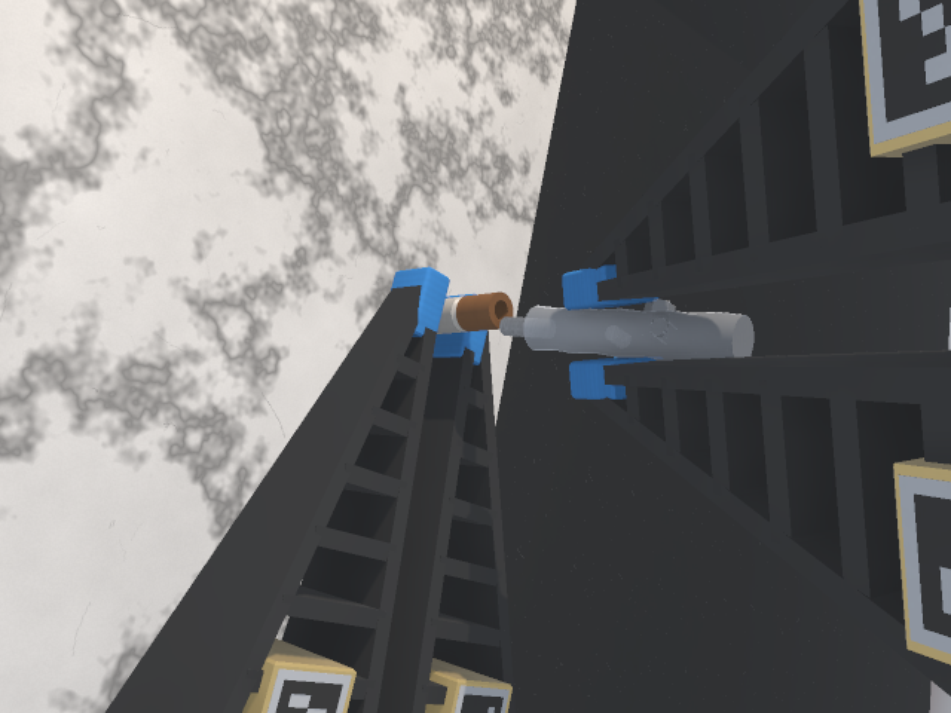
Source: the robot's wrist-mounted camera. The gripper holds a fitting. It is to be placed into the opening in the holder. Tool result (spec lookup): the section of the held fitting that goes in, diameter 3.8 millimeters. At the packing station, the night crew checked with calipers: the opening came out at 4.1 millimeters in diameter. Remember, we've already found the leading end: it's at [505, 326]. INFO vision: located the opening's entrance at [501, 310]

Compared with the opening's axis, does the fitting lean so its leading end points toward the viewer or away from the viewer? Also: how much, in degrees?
0 degrees
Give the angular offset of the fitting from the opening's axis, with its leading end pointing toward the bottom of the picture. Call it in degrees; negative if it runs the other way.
-6
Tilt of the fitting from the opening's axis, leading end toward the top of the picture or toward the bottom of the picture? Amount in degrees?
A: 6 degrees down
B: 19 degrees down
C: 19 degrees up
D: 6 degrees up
D
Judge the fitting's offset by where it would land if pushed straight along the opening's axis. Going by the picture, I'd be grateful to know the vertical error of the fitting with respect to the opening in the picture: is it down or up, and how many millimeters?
Down, 3 mm
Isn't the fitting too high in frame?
No
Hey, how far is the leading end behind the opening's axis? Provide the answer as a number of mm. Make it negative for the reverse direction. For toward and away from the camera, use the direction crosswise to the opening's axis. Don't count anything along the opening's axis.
0
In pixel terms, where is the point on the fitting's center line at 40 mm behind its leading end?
[688, 336]
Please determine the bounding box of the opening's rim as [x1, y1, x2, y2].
[494, 300, 508, 320]
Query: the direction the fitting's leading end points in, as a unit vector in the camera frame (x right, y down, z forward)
[-0.74, -0.07, 0.67]
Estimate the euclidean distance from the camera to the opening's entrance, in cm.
16.4 cm
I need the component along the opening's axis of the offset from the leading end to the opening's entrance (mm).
1 mm
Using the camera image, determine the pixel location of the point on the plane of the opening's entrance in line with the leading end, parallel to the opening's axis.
[501, 326]
